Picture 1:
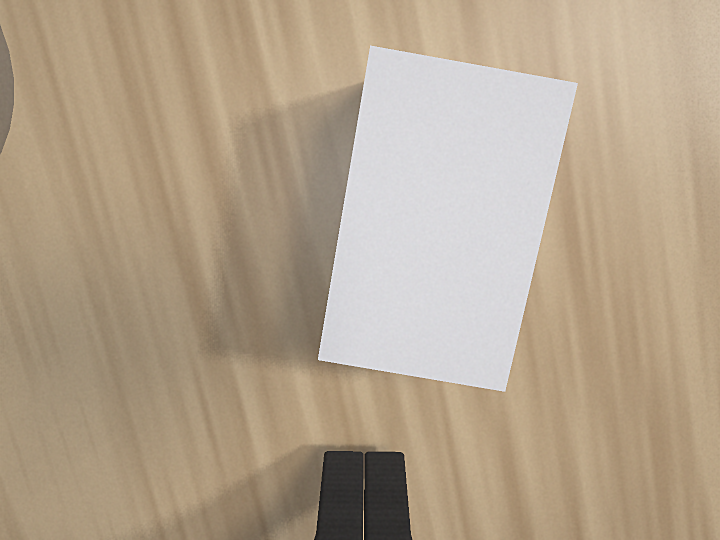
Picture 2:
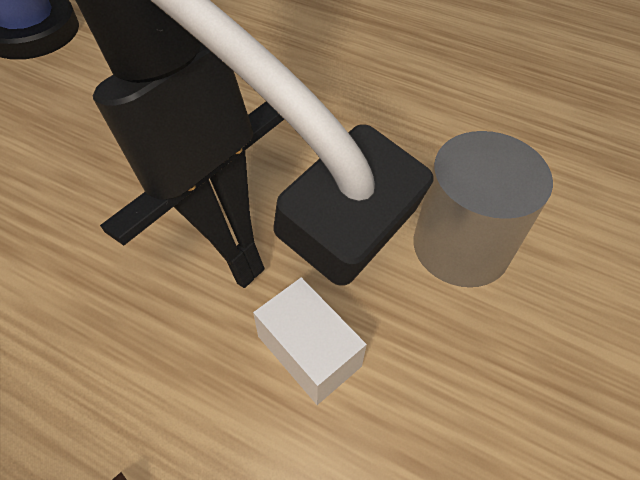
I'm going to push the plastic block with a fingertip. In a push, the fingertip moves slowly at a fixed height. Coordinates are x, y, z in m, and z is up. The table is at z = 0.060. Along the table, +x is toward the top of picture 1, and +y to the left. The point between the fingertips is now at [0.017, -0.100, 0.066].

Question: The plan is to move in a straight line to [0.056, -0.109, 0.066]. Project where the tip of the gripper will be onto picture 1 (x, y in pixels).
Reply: [401, 315]

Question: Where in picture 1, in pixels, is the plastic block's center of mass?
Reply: [430, 220]

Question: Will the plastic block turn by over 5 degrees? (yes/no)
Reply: no
